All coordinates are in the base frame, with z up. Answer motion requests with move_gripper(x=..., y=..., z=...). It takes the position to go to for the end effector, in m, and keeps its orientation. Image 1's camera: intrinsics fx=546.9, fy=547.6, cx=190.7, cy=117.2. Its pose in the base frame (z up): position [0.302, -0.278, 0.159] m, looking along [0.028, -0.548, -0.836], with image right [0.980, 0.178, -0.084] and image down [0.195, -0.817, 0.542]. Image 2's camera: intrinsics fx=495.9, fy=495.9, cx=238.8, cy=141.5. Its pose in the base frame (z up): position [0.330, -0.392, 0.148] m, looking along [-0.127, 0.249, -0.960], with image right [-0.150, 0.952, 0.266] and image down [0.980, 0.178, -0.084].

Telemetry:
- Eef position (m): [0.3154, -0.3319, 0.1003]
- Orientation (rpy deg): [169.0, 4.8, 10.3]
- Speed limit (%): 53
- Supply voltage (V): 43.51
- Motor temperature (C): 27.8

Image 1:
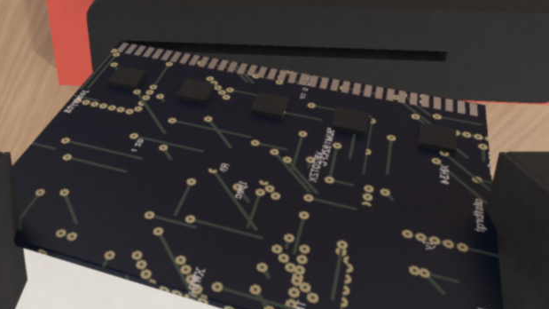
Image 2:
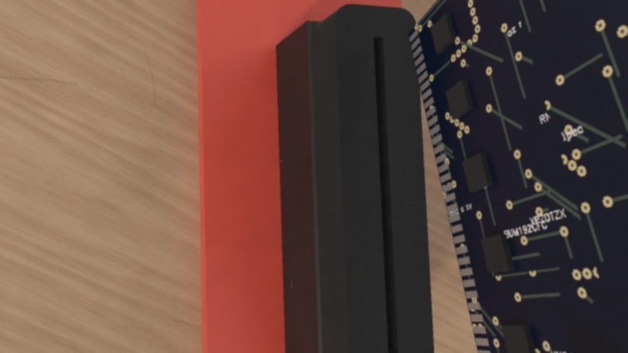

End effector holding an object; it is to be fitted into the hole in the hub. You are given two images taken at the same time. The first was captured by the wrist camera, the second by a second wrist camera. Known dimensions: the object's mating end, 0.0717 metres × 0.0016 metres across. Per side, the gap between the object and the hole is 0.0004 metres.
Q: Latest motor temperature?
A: 27.8 C

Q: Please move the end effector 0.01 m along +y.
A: move_gripper(x=0.3154, y=-0.3219, z=0.1003)

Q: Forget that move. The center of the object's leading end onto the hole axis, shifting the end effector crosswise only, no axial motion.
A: move_gripper(x=0.3162, y=-0.3350, z=0.1003)
